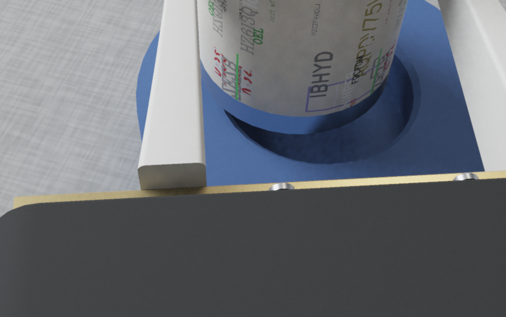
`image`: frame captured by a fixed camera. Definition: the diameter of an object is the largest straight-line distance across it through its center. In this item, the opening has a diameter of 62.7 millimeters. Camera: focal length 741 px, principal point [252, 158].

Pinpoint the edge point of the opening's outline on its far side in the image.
[326, 17]
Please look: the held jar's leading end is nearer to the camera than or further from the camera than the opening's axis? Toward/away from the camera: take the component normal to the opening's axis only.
Further
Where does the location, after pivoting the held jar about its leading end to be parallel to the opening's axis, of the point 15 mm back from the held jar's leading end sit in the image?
[296, 30]
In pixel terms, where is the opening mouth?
[319, 83]
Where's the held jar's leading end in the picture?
[293, 63]
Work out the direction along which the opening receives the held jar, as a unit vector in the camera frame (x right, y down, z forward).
[-0.02, 0.59, 0.81]
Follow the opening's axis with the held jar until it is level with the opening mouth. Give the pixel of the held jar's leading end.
[291, 75]
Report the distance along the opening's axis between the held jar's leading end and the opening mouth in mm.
6 mm
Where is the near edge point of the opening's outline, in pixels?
[311, 159]
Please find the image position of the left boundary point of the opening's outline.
[225, 72]
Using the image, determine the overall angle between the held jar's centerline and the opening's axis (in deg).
0
